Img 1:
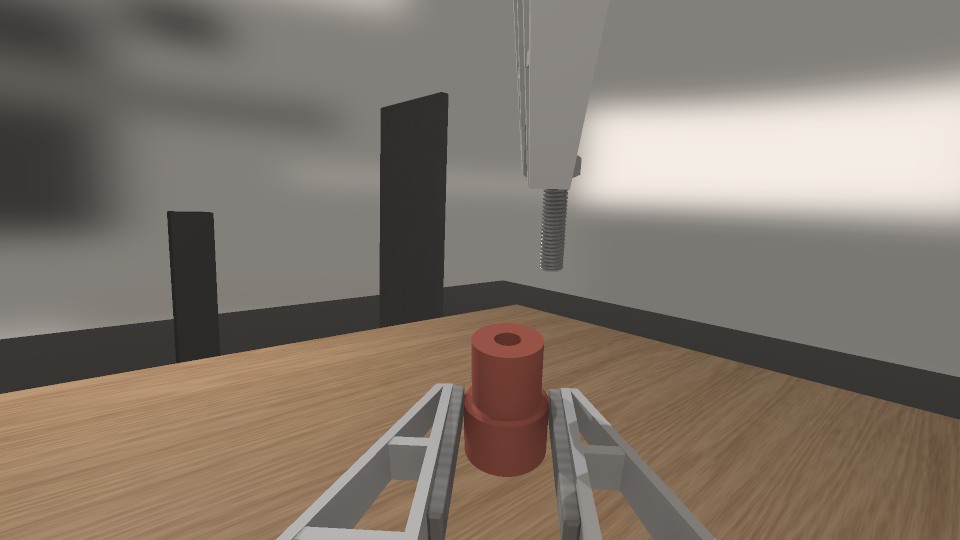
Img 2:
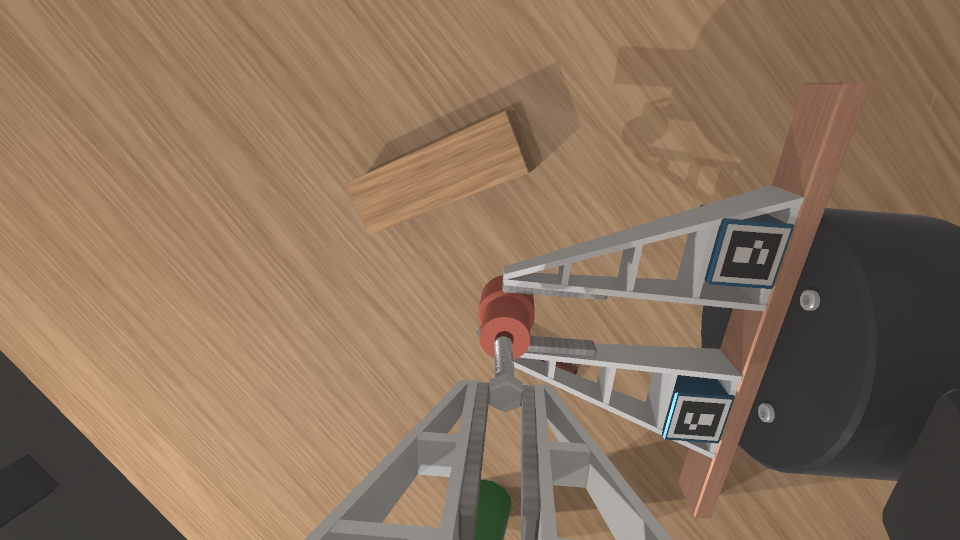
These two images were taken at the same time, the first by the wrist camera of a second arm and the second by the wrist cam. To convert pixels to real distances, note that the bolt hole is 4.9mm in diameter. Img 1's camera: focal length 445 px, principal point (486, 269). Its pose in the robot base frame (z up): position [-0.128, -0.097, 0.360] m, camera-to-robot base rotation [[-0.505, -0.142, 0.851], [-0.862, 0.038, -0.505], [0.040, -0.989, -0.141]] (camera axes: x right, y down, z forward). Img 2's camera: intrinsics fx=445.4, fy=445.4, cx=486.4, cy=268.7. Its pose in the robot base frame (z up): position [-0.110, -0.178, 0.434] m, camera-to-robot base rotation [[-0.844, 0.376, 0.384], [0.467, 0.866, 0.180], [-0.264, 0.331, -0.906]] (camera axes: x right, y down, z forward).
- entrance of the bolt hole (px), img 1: (507, 339)
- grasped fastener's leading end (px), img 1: (551, 267)
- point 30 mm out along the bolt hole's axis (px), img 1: (511, 167)
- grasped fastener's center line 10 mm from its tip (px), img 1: (554, 210)
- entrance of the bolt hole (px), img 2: (504, 339)
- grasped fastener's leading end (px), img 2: (503, 343)
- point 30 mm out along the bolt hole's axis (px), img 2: (499, 420)
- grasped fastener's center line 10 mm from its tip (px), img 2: (504, 370)
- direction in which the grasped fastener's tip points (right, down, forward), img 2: [0.01, -0.39, 0.92]
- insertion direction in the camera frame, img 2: [0.07, -0.38, 0.92]
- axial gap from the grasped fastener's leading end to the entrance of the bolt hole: 13 mm
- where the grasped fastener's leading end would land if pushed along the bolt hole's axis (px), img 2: (505, 315)
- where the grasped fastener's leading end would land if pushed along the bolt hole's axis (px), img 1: (547, 339)
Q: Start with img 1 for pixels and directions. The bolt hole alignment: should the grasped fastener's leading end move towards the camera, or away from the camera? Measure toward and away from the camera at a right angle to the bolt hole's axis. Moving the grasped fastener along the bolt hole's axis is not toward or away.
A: towards
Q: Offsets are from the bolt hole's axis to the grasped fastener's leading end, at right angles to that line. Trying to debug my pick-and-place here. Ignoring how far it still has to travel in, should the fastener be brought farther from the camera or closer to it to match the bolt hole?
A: Closer
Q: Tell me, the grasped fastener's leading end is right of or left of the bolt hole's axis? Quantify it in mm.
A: 7 mm right
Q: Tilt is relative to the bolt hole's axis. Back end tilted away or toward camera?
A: toward
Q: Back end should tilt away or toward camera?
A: away
